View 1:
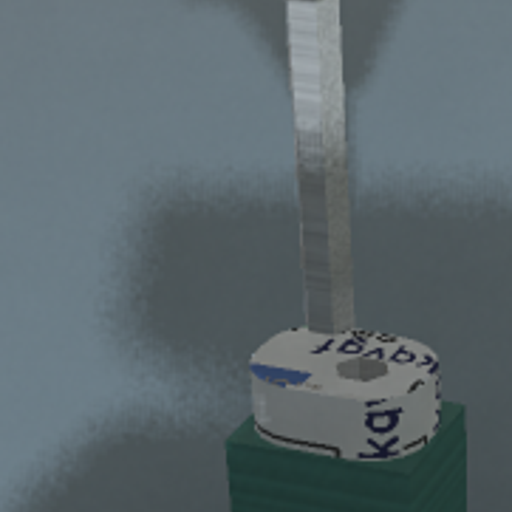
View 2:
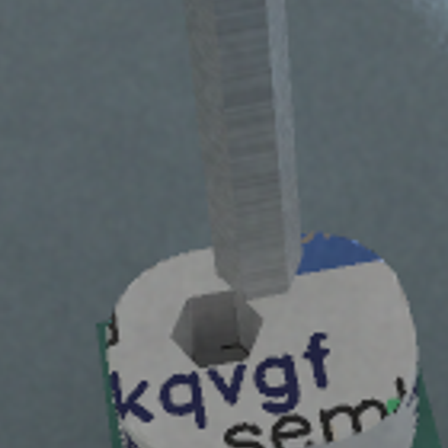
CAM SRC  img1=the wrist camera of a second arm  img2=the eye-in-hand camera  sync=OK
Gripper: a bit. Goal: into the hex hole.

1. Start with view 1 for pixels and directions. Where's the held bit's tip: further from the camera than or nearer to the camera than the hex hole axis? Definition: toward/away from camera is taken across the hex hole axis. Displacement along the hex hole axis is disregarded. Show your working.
View 1: tip at (330, 326), hex hole at (362, 369)
View 2: tip at (259, 268), hex hole at (217, 328)
Let g be the gap along the axis, d the offset away from view 1's camera, and s the offset to the right in view 1
s ≈ -4.4 mm
In view 1 it looks 6.4 mm out along the axis: 0.9 g + 0.44 d = 6.4
In view 2 it looks 4.6 mm out along the axis: 0.55 g - 0.74 d - 0.38 s = 4.6
Solving: g = 6.6 mm, d = 1.0 mm
=> further
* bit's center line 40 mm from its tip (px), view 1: (315, 62)
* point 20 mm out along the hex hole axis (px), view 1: (356, 245)
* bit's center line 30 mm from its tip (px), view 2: (238, 45)
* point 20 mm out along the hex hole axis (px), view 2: (200, 193)
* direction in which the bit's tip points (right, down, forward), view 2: [0.06, 0.76, 0.65]
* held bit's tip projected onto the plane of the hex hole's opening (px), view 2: (263, 310)
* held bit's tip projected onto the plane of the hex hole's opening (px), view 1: (332, 366)
